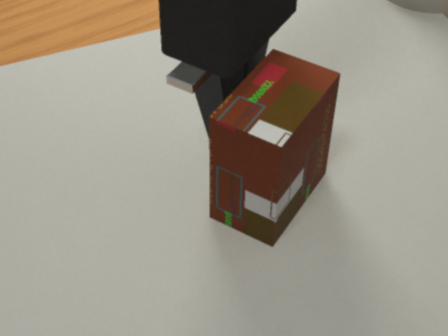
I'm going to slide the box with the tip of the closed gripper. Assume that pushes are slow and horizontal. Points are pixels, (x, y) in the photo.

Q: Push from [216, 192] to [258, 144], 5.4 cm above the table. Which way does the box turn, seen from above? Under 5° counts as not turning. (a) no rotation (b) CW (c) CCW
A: a
